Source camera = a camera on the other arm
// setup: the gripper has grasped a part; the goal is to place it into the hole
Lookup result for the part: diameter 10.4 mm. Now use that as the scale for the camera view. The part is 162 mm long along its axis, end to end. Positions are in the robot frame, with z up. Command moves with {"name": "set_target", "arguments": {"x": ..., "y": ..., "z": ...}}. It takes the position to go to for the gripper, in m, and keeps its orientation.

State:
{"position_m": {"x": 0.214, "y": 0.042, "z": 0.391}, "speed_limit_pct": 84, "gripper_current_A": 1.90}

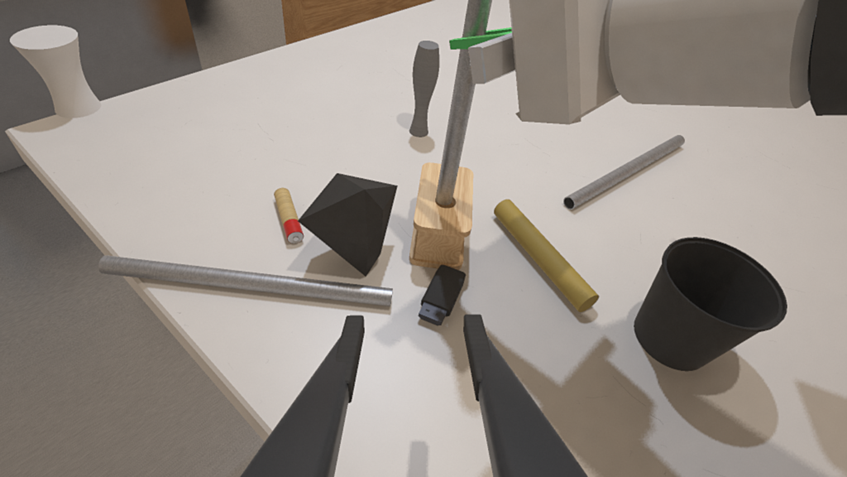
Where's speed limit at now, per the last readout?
84%
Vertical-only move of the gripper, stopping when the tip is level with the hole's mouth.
{"name": "set_target", "arguments": {"x": 0.214, "y": 0.042, "z": 0.391}}
